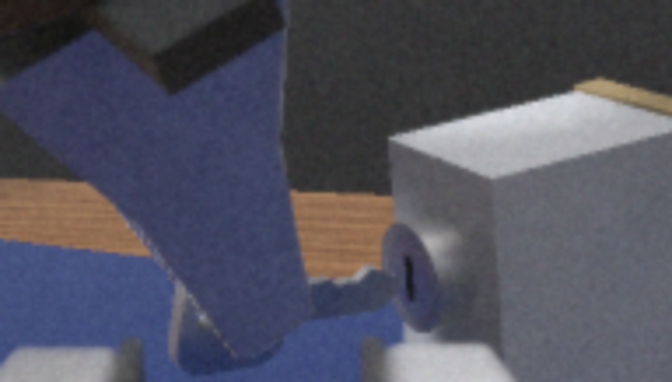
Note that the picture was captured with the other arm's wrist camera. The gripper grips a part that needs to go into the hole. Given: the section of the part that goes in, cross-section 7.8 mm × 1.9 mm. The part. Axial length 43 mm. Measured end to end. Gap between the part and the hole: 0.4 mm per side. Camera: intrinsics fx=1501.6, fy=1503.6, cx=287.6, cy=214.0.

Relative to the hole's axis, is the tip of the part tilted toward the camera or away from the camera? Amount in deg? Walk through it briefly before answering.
If it were straight, the part would be seen about 64° from end-on
It's seen about 50° from end-on
Its back end leans 64 - 50 = 14° toward the camera, so its tip points away from the camera
Final answer: away, 14 deg

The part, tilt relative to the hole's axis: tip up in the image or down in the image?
down

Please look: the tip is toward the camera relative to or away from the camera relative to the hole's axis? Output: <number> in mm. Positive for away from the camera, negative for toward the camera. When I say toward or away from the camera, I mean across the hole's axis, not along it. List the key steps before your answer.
Tip at (395, 284), hole at (409, 278)
Gap along the axis ≈ 4.5 mm
Pushed straight in, it lands at (418, 277)
Its miss has a component of 8.2 px toward the camera
Scale that way ≈ 2.69 px/mm
Offset = 8.2 / 2.69 = 3.0 mm
Final answer: -3.0

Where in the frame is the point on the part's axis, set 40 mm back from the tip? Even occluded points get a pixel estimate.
(194, 313)

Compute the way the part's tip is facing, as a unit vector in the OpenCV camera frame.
[0.81, -0.08, 0.59]

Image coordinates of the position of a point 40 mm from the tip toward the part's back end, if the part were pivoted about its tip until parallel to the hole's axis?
(176, 347)
